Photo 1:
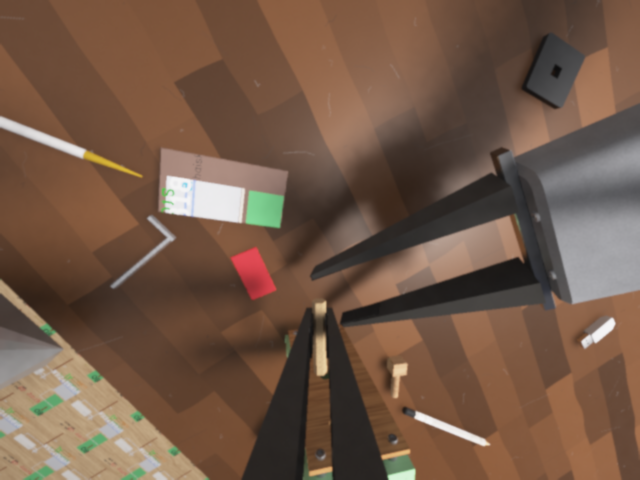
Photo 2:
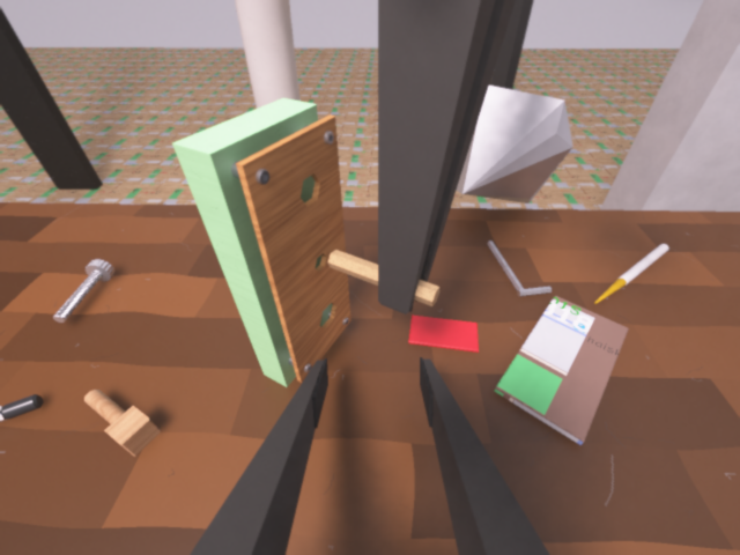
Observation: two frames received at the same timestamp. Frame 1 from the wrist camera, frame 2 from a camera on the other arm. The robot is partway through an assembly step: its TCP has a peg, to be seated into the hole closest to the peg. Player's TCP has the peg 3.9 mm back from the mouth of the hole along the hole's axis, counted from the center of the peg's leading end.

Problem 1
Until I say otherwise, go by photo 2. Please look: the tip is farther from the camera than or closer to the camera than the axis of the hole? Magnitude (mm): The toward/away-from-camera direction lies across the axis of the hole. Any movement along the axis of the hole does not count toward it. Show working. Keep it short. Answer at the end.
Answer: Photo 2: tip at [333, 258], hole at [320, 262]
Photo 1: tip at [320, 371], hole at [325, 375]
Let g be the gap along the axis, d the offset away from photo 2's camera, and s the offset downward in photo 2
s ≈ -3.3 mm
In photo 2 it looks 4.1 mm out along the axis: 0.86 g + 0.5 d + 0.01 s = 4.1
In photo 1 it looks -3.1 mm across the axis (right is positive): -0.82 d + 0.57 s = -3.1
Solving: g = 3.9 mm, d = 1.5 mm
=> 1.5 mm farther

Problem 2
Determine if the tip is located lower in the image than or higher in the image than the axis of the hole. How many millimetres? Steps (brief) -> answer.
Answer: Tip at [333, 258], hole at [320, 262]
Gap along the axis ≈ 3.9 mm
Pushed straight in, it lands at [325, 255]
Its miss has a component of 8.1 px up in the image
Scale that way ≈ 2.42 px/mm
Offset = 8.1 / 2.42 = 3.3 mm
=> 3.3 mm higher
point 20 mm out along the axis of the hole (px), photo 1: [325, 345]
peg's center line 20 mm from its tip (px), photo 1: [319, 341]
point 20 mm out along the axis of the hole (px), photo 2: [362, 278]
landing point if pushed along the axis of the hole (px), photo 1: [320, 377]

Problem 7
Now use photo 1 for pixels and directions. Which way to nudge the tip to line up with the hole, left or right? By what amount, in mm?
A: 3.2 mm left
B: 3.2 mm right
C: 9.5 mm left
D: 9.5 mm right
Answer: B
